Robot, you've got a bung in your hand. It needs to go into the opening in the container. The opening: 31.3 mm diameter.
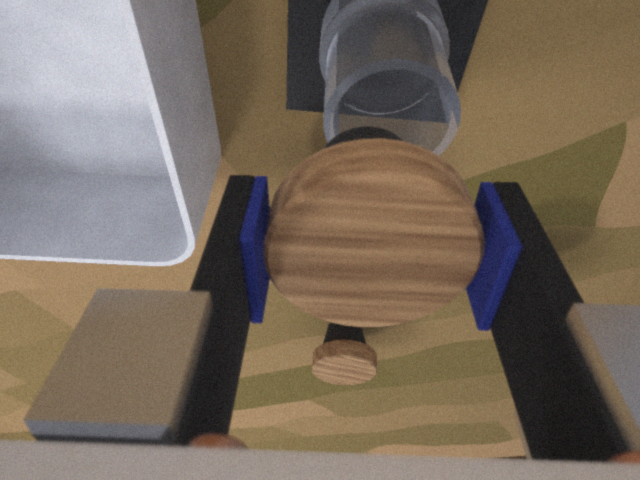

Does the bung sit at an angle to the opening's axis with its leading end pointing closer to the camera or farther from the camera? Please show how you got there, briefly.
If it were straight, the bung would be seen about 40° from end-on
It's seen about 34° from end-on
Its back end leans 40 - 34 = 6° closer to the camera, so its leading end points farther from the camera
Answer: farther
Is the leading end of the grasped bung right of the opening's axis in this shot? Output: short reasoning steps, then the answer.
Leading end at [364, 169], opening at [390, 123]
Gap along the axis ≈ 17.2 mm
Pushed straight in, it lands at [363, 128]
Its miss has a component of 28.1 px left
Scale that way ≈ 3.72 px/mm
Offset = 28.1 / 3.72 = 7.6 mm
Answer: no
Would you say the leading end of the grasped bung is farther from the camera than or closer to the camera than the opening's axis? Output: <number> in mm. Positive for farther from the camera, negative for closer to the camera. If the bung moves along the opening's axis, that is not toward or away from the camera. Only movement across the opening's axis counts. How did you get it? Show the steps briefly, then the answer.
Leading end at [364, 169], opening at [390, 123]
Gap along the axis ≈ 17.2 mm
Pushed straight in, it lands at [363, 128]
Its miss has a component of 1.5 px farther from the camera
Scale that way ≈ 3.1 px/mm
Offset = 1.5 / 3.1 = 0.5 mm
Answer: 0.5
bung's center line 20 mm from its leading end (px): [368, 221]
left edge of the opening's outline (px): [333, 130]
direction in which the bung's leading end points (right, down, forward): [0.03, -0.67, 0.74]
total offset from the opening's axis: 7.6 mm
